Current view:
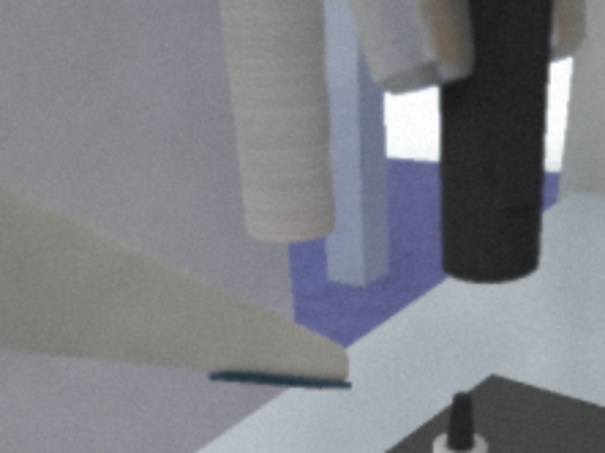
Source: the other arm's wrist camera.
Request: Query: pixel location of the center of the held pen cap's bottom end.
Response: (490, 265)
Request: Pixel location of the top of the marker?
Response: (462, 396)
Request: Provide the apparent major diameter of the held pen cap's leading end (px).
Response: 98 px
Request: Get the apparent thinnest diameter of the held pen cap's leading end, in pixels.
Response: 37 px
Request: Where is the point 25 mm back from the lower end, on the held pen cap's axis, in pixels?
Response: (493, 48)
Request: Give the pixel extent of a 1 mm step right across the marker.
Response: 6.9
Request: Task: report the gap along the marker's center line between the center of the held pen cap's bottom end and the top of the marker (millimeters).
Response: 20 mm
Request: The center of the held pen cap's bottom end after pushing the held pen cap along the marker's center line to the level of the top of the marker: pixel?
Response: (481, 404)
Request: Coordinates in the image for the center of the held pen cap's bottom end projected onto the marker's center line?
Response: (468, 259)
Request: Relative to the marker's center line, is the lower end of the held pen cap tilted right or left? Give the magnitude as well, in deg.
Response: Right, 2.3 degrees
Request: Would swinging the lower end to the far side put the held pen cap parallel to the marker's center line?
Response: No
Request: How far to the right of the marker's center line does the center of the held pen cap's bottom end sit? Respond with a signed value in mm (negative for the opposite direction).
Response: 3
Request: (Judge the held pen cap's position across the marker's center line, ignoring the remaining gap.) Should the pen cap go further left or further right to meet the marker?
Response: left
